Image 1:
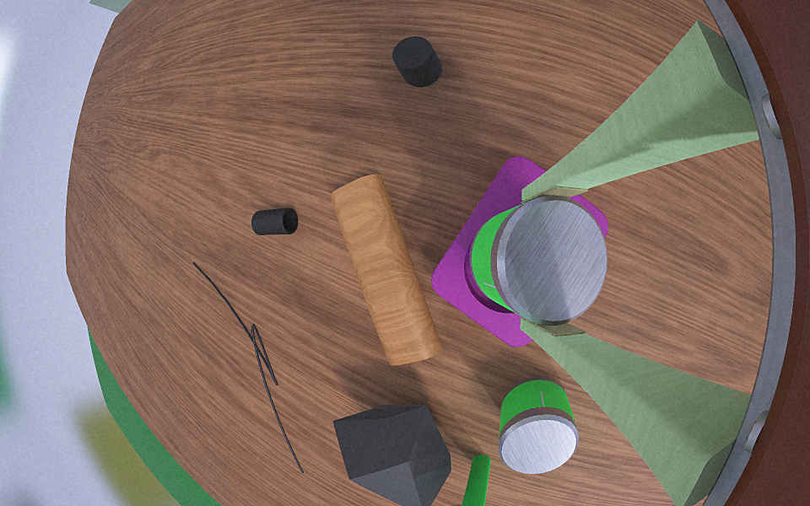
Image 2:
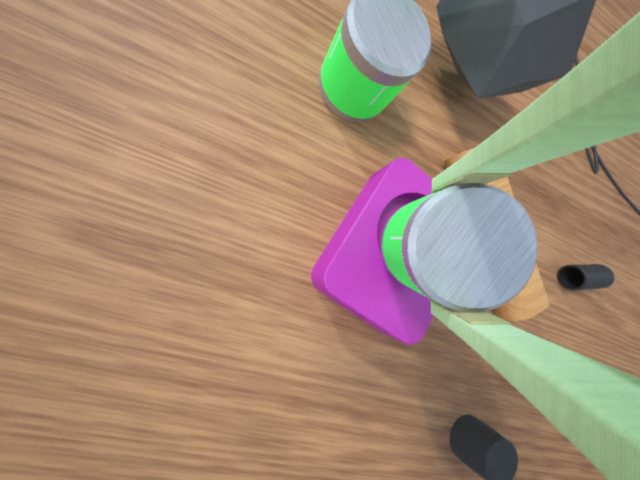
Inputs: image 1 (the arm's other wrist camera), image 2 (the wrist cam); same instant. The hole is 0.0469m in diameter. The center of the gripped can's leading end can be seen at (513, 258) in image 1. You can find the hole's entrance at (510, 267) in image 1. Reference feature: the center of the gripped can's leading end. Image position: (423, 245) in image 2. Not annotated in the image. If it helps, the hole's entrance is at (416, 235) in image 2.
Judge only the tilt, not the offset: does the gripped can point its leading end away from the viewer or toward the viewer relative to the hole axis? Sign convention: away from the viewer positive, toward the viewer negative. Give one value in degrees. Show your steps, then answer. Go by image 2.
If it were straight, the gripped can would be seen about 39° from end-on
It's seen about 21° from end-on
Its rear end leans 39 - 21 = 18° toward the viewer, so its leading end points away from the viewer
Answer: 18

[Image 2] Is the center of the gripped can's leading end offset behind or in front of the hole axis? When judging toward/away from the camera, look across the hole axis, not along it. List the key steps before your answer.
Leading end at (423, 245), hole at (416, 235)
Gap along the axis ≈ 6.4 mm
Pushed straight in, it lands at (415, 245)
Its miss has a component of 2.8 px toward the viewer
Scale that way ≈ 1.6 px/mm
Offset = 2.8 / 1.6 = 1.7 mm
Answer: In front

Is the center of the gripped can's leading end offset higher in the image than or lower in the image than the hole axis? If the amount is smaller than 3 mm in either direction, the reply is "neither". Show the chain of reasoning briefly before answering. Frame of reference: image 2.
Leading end at (423, 245), hole at (416, 235)
Gap along the axis ≈ 6.4 mm
Pushed straight in, it lands at (415, 245)
Its miss has a component of 9.7 px toward the bottom of the picture
Scale that way ≈ 1.9 px/mm
Offset = 9.7 / 1.9 = 5.1 mm
Answer: Lower
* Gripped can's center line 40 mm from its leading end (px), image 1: (552, 260)
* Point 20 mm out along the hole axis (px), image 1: (511, 273)
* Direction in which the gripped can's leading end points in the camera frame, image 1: [0.01, 0.00, 1.00]
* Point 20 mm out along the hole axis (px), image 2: (444, 231)
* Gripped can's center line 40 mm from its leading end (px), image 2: (466, 247)
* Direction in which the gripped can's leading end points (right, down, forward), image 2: [0.01, 0.00, 1.00]
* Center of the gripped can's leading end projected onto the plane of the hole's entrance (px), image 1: (512, 257)
